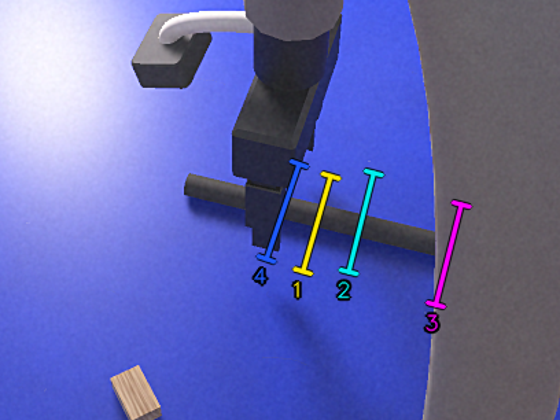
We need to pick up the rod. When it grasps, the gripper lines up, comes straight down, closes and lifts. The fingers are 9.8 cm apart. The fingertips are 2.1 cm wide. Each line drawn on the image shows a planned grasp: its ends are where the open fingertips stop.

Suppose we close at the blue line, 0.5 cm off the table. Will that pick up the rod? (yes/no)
yes
